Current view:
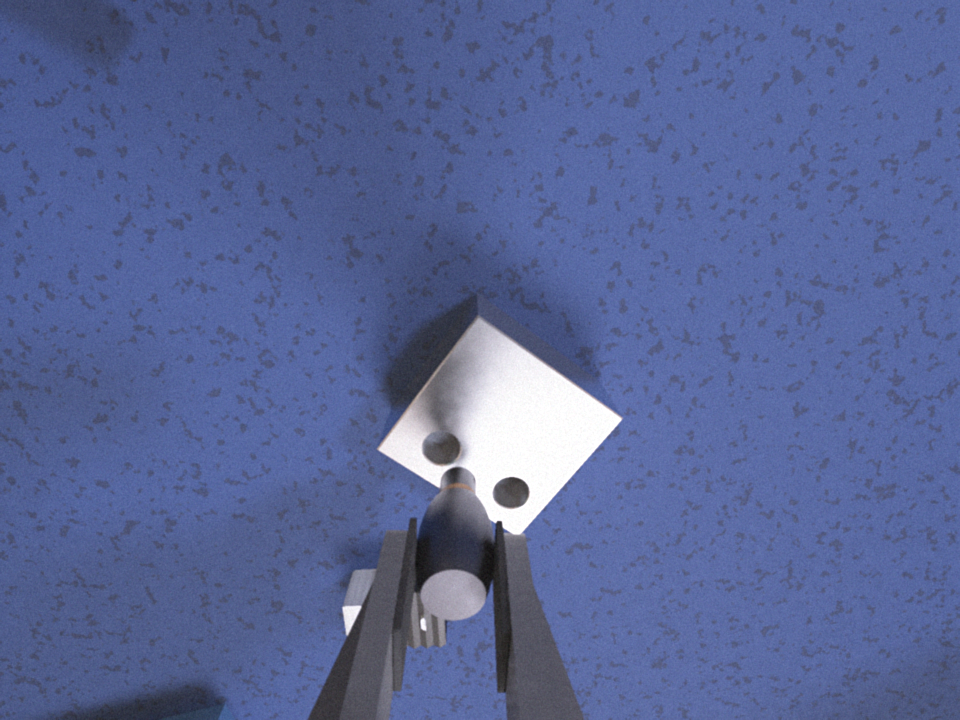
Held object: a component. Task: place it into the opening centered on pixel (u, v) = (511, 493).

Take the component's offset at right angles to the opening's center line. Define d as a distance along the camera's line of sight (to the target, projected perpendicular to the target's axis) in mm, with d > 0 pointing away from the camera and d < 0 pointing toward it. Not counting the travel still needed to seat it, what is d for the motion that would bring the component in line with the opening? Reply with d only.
9.4

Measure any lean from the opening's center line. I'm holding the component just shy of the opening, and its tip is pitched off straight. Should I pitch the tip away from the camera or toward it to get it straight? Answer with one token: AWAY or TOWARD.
AWAY

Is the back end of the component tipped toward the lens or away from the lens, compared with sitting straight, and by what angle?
Away from the lens, 3°

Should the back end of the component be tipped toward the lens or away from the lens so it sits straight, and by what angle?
Toward the lens, 3°

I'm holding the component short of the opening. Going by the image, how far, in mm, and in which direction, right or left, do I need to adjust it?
15.6 mm, right
